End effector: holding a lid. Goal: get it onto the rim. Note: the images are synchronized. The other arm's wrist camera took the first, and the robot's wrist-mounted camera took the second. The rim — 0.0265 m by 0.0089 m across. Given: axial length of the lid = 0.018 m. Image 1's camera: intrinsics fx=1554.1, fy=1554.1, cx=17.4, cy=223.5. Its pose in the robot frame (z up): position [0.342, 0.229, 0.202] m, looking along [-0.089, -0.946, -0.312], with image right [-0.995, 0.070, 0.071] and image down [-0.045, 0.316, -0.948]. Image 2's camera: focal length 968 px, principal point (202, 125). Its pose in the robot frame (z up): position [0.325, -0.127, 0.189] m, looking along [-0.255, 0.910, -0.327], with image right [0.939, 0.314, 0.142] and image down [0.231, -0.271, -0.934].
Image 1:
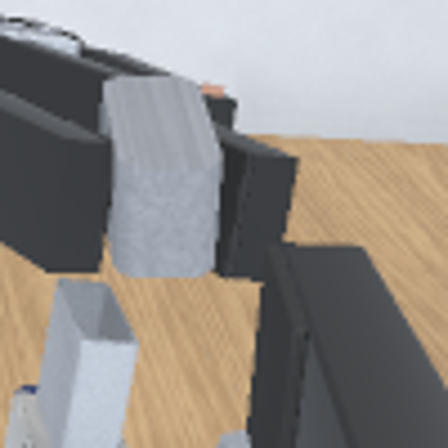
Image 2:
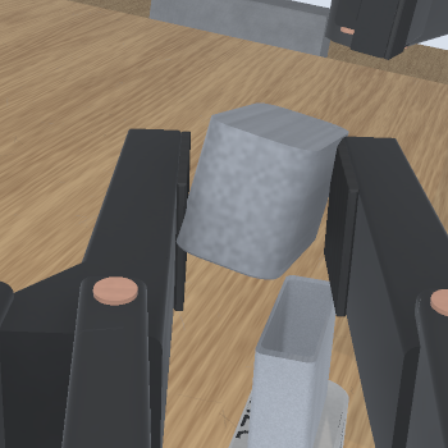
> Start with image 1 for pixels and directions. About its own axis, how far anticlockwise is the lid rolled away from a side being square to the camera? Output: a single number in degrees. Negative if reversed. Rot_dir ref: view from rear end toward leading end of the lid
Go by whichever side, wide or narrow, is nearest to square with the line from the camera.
8
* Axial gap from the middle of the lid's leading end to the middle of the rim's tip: 0.0133 m
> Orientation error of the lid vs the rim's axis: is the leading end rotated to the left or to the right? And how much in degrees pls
Right, 7°
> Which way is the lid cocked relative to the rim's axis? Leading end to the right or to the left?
Right
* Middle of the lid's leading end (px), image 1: (154, 225)
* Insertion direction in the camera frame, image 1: [-0.16, 0.94, 0.30]
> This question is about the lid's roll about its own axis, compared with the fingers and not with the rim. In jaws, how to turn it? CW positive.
-18°
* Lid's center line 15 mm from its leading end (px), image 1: (158, 138)
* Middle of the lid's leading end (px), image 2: (250, 240)
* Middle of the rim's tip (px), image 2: (299, 315)
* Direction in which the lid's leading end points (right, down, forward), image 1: [0.00, 0.87, 0.49]
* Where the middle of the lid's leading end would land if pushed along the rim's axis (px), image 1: (138, 304)
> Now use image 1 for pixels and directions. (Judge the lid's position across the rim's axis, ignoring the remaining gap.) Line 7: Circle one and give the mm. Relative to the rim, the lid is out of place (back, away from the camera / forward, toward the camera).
Back, away from the camera, 6.6 mm
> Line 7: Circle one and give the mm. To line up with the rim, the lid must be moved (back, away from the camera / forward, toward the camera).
Forward, toward the camera, 6.6 mm
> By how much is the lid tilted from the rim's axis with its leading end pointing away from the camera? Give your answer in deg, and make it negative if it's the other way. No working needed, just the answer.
13
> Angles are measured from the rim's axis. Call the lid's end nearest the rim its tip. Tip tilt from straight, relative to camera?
13° away from the camera.
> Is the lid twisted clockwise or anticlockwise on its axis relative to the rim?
Clockwise
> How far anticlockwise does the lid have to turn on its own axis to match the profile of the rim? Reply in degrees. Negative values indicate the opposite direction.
4
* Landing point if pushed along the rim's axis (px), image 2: (244, 320)
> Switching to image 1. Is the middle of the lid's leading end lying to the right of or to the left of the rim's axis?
Right
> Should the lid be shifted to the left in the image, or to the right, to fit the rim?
It should be shifted to the left.
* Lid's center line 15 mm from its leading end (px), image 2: (279, 145)
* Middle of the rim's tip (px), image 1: (96, 310)
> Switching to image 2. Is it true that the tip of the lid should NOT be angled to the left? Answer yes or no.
yes
